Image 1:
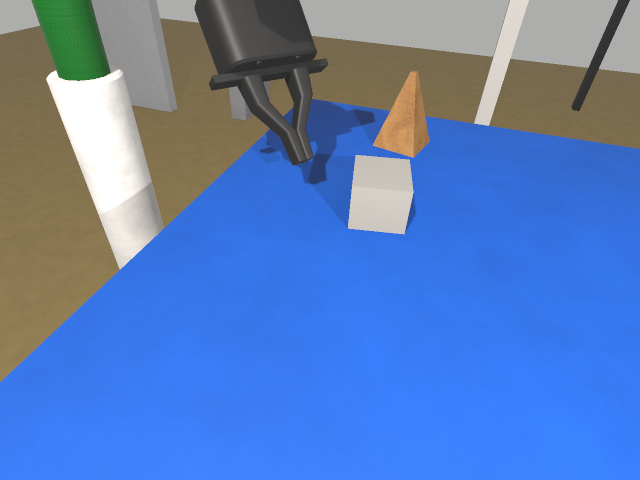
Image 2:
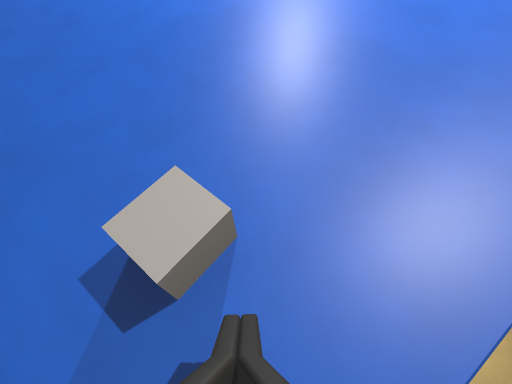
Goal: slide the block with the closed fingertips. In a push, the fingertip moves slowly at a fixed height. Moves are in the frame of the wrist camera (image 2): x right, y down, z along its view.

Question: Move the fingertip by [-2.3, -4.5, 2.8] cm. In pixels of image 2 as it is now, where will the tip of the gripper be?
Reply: [200, 219]

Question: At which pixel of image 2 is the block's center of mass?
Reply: [176, 232]

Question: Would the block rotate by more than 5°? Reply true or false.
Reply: true
